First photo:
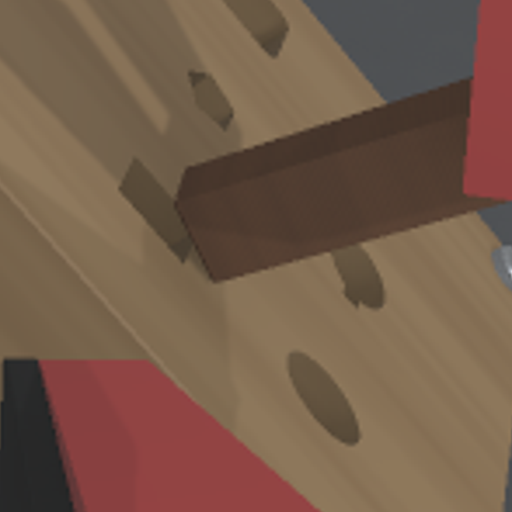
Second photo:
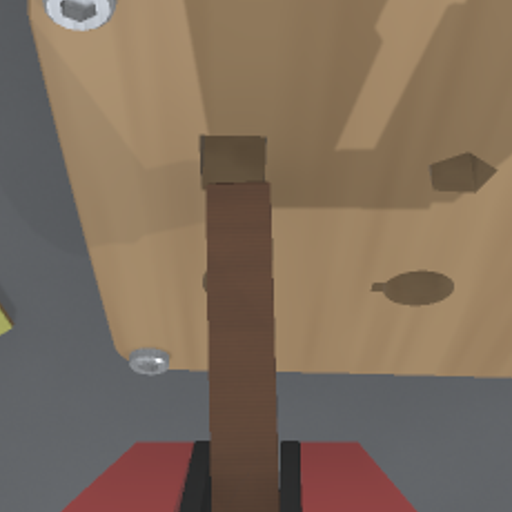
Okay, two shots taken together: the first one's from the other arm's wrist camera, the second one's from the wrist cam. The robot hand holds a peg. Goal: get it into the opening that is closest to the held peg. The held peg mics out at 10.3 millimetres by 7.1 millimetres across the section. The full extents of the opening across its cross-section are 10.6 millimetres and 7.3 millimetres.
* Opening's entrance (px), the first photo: (159, 209)
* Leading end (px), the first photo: (197, 226)
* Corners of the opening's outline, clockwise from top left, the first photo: (135, 155), (199, 229), (183, 264), (117, 189)
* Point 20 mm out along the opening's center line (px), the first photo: (318, 109)
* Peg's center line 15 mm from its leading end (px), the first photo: (338, 184)
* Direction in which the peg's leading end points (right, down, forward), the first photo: [-0.82, 0.25, 0.51]
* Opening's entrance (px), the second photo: (232, 164)
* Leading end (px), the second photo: (240, 196)
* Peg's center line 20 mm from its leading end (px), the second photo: (243, 366)
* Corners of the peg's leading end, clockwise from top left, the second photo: (205, 182), (269, 180), (271, 209), (213, 211)
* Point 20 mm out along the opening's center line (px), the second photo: (227, 321)
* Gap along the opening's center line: 1.6 mm
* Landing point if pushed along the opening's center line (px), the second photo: (240, 185)
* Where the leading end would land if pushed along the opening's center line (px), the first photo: (185, 233)
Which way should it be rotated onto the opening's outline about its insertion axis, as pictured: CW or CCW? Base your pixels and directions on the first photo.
CW
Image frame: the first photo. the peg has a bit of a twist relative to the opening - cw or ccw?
ccw
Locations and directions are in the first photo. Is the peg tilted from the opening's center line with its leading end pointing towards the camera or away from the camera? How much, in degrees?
7 deg towards
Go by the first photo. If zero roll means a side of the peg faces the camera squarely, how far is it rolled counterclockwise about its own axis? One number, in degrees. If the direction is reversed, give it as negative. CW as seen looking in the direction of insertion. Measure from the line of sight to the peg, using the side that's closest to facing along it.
27
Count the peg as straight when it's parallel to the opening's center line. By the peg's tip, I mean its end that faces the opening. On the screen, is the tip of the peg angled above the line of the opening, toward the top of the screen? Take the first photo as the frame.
Yes
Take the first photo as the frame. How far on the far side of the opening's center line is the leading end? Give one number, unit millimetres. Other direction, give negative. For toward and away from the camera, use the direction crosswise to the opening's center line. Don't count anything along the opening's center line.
2.1
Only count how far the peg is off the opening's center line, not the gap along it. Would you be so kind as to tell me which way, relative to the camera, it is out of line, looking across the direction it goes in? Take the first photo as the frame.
Away from the camera
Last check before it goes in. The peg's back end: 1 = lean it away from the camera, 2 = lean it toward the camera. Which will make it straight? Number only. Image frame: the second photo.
2
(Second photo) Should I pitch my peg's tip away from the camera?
Yes.
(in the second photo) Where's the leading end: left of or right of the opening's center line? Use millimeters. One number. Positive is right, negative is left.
1.0
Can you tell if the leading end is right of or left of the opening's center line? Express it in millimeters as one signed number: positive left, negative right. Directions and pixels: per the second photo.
-1.0
